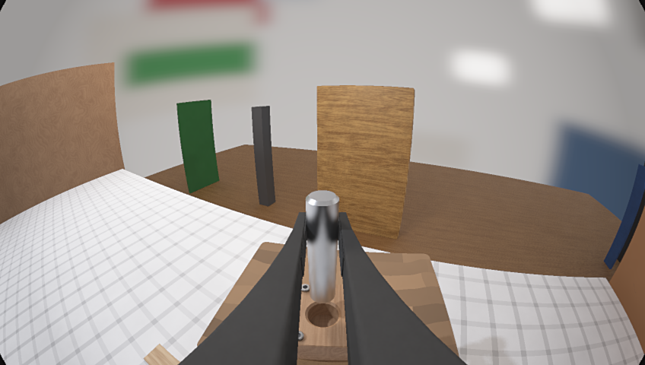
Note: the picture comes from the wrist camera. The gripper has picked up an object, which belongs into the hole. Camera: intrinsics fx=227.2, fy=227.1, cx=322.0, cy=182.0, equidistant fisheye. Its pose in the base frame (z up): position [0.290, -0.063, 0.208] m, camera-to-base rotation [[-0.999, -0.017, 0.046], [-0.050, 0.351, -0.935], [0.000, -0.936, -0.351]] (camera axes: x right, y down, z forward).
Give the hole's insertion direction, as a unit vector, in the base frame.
[0.00, 0.00, -1.00]
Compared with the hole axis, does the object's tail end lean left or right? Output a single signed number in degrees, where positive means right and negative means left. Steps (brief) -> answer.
Tip at [322, 295]
50 mm back along its center line: [322, 222]
If it were straight, that would be at [322, 222]
The difference has a component of 0.0 px right
At about 2.19 px/mm, that's 0.0 / 2.19 = 0.0 mm
Its tail end leans asin(0.0 / 50) = 0° that way
Answer: 0
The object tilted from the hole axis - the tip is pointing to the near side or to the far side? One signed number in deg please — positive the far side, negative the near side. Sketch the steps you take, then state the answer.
Tip at [322, 295]
50 mm back along its center line: [322, 222]
If it were straight, that would be at [322, 222]
The difference has a component of 0.0 px to the near side
At about 1.11 px/mm, that's 0.0 / 1.11 = 0.0 mm
Its tail end leans asin(0.0 / 50) = 0° that way
Answer: 0
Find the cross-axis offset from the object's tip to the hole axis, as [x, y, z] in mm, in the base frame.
[-0.6, 4.4, 0.0]
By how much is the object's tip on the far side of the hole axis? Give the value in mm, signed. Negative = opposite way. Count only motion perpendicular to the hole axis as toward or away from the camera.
4.4
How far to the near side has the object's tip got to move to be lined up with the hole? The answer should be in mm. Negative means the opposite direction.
4.4
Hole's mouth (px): [323, 313]
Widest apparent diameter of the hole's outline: 31 px
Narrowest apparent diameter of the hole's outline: 24 px
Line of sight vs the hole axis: 36°
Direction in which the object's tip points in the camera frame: [0.00, 0.94, 0.35]
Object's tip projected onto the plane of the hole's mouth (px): [322, 308]
